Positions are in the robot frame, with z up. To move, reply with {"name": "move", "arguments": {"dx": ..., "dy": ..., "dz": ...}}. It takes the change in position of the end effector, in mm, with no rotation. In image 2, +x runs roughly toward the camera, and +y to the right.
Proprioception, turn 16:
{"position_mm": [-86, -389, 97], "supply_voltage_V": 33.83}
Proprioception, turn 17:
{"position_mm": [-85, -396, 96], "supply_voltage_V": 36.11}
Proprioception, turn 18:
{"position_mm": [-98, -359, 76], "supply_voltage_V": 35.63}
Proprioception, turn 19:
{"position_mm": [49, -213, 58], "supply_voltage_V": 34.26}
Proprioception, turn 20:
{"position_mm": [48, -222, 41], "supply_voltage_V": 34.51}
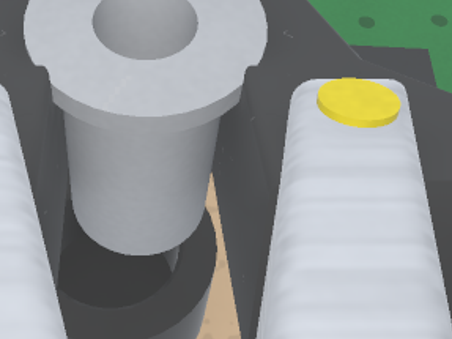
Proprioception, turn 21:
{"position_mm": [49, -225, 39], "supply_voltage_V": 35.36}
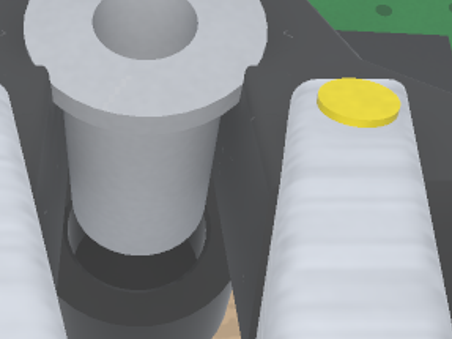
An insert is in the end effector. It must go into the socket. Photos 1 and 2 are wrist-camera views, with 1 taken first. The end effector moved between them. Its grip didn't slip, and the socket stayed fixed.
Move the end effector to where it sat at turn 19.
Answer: {"name": "move", "arguments": {"dx": 0, "dy": 12, "dz": 19}}
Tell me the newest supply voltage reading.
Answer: 35.36 V
